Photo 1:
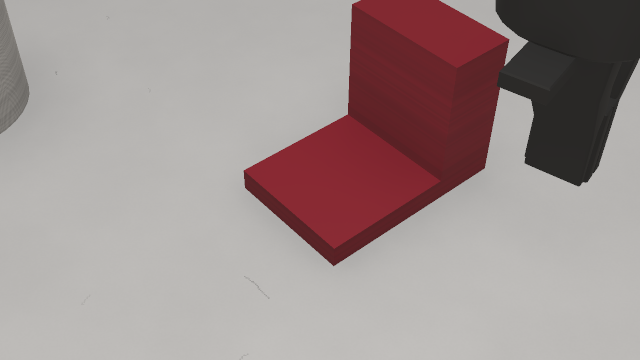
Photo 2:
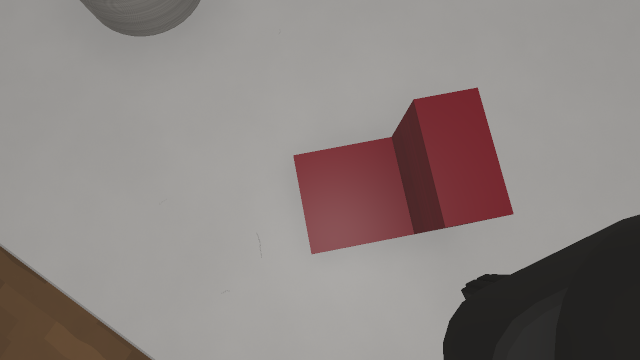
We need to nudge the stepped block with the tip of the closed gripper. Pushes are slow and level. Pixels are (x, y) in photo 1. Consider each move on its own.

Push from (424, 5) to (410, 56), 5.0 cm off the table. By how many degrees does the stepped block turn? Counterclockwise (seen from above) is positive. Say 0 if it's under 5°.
14

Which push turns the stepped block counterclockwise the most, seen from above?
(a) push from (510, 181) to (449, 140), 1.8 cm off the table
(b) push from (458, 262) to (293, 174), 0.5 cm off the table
(a)

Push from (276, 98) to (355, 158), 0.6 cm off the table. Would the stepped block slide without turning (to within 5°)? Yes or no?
No
